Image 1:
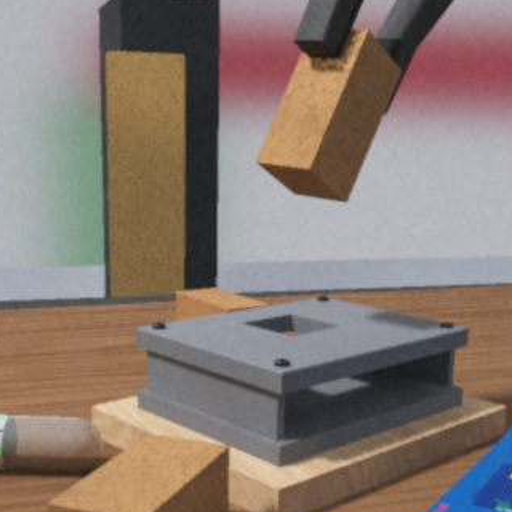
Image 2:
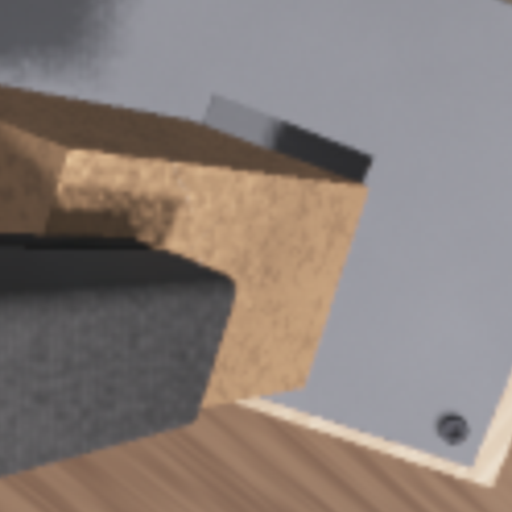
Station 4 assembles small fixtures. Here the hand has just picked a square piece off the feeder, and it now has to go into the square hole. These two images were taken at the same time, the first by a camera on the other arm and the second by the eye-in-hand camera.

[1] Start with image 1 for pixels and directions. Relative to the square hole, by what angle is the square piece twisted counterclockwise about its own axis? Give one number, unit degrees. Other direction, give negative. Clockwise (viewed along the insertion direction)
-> 4.1

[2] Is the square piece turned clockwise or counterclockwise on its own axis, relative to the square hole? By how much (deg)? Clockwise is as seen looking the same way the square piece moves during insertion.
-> 4.1 deg counterclockwise

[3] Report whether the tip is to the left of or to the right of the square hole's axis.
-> right

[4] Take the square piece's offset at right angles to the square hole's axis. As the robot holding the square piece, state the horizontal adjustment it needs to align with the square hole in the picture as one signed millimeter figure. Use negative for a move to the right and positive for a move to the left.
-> +2 mm

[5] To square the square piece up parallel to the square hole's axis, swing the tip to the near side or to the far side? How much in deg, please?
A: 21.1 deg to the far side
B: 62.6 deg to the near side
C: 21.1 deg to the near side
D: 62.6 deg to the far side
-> A

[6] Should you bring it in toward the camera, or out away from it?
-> Out away from it

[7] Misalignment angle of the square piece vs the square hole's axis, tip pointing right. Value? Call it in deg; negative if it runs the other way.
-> -20.4

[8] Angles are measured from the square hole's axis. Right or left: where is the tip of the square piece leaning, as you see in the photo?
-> left
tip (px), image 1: (301, 182)
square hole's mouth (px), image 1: (291, 324)
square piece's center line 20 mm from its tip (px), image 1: (324, 128)
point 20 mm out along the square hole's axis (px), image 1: (293, 267)
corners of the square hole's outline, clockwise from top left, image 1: (241, 323), (291, 314), (341, 326), (291, 336)
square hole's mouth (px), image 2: (265, 202)
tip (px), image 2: (247, 252)
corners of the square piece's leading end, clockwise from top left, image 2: (192, 119), (369, 187), (304, 388), (131, 314)
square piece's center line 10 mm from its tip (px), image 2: (196, 251)
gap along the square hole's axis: 49 mm
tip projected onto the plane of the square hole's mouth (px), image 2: (272, 186)
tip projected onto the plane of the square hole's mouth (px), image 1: (296, 326)

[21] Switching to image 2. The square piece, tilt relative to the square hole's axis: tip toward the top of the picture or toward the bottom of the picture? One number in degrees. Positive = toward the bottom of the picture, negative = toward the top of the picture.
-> 11.8

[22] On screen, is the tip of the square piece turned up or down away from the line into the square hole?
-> down

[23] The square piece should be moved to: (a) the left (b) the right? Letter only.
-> a

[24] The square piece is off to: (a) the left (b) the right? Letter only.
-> b
